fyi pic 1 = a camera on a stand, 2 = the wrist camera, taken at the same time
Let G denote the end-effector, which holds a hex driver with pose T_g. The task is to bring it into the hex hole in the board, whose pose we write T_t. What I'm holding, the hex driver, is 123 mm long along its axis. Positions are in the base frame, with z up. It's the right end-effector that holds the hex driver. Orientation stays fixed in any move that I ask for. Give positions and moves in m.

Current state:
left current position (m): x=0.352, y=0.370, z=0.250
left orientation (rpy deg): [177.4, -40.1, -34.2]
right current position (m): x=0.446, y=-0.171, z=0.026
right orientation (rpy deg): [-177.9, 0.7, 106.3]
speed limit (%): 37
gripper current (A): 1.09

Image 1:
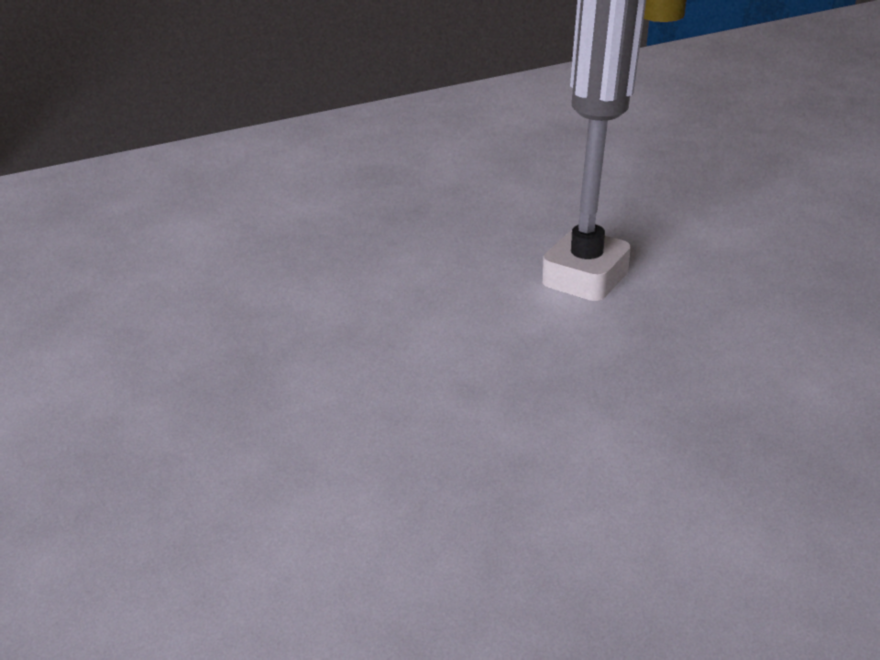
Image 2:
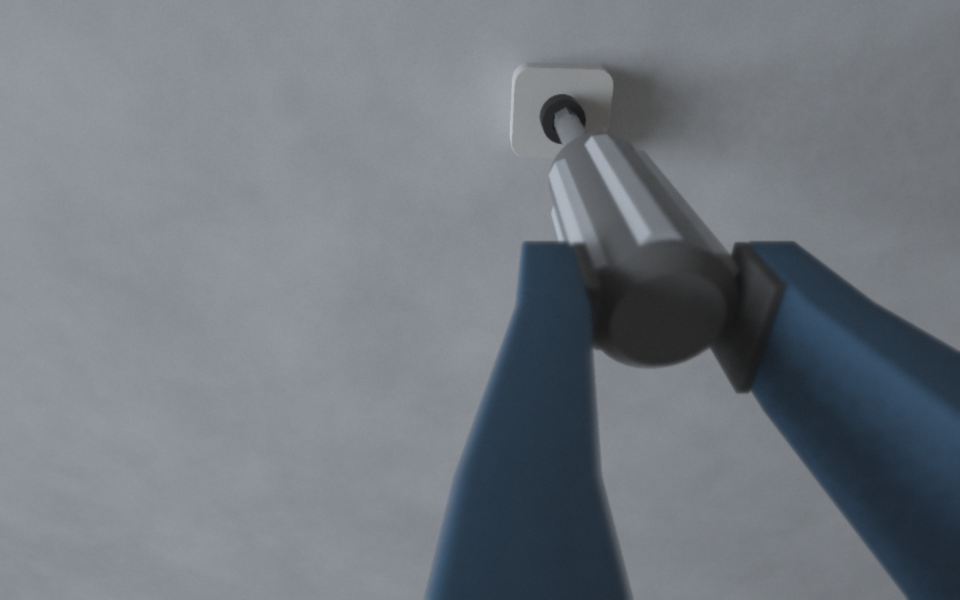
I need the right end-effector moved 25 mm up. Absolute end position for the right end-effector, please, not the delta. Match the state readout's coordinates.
x=0.446, y=-0.171, z=0.051
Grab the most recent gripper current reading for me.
1.09 A
